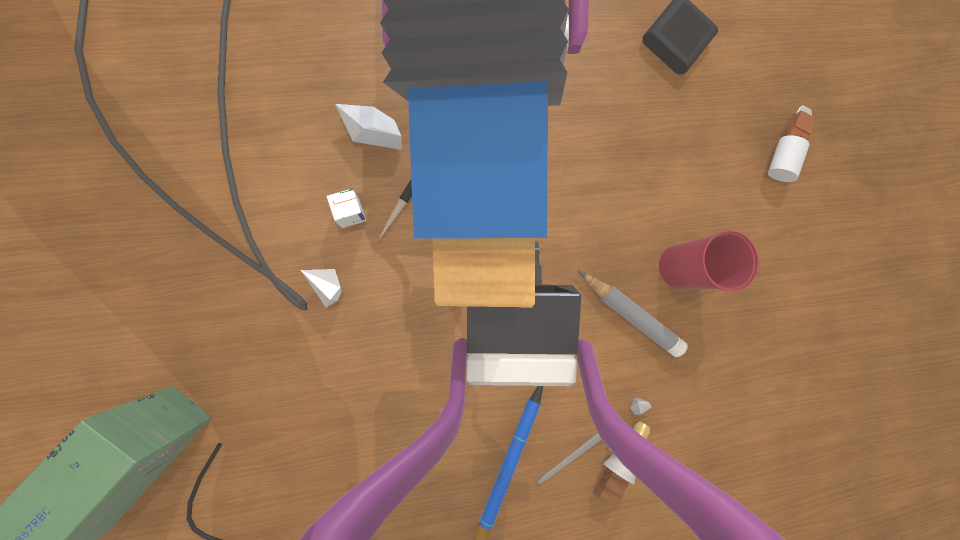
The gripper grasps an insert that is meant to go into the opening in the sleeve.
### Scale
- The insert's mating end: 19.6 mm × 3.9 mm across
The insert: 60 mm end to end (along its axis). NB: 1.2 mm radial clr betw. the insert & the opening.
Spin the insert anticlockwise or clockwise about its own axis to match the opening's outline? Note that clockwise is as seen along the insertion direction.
anticlockwise
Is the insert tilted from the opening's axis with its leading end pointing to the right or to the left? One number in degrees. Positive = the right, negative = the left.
2
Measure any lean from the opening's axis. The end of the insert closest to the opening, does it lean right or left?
It leans right.
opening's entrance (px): [522, 288]
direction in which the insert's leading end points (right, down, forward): [0.02, 0.99, 0.16]
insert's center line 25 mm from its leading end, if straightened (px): [487, 176]
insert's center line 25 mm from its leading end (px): [483, 176]
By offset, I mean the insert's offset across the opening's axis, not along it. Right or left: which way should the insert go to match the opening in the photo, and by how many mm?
Right, 8 mm
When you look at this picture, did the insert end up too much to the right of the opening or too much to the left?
left
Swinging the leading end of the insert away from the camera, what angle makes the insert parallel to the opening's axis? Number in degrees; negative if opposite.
3
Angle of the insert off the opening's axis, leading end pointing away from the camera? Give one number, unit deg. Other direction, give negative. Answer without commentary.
-3
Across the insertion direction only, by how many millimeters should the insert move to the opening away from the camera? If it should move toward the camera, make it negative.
+19 mm
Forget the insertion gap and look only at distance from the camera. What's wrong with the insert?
Too close to the camera.
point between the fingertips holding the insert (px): [483, 52]
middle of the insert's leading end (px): [485, 304]
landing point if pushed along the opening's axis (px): [485, 311]
